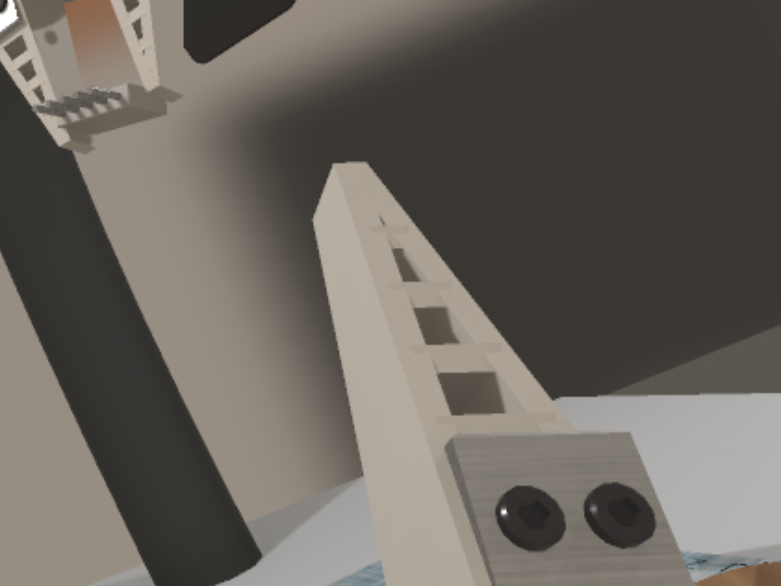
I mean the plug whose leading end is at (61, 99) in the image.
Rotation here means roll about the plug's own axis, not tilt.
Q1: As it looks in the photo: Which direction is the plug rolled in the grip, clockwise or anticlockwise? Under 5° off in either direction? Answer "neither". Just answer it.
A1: Clockwise
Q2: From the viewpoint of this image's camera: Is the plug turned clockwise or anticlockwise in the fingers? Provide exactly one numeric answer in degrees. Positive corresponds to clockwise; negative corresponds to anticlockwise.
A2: 17
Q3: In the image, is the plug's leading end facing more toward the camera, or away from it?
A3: Toward
